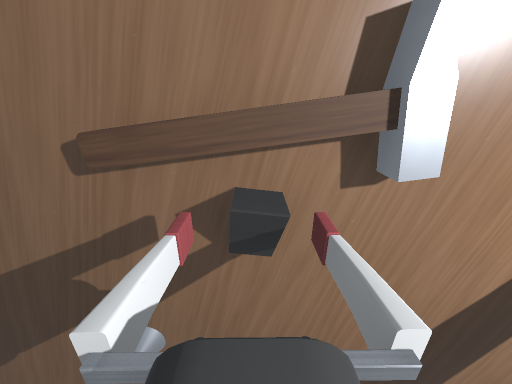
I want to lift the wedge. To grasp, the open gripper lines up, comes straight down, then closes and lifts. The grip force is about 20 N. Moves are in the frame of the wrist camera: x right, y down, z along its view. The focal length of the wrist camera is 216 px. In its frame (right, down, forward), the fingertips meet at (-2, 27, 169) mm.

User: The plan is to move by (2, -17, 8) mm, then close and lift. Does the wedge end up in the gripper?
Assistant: Yes.
